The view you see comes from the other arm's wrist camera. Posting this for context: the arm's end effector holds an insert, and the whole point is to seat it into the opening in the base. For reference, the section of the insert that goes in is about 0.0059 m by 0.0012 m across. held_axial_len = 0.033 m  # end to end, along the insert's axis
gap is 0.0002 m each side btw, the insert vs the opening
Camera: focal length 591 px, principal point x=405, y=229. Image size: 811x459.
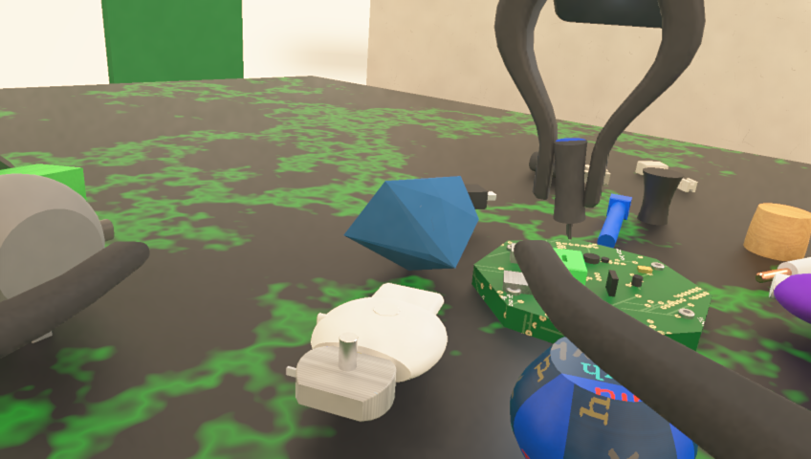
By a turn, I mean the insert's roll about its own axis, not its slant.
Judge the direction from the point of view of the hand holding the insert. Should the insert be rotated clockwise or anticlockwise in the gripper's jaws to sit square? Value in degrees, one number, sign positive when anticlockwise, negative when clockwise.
-17
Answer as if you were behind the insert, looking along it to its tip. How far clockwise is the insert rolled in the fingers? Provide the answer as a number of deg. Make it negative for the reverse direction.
-17
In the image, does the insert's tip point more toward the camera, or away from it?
Away
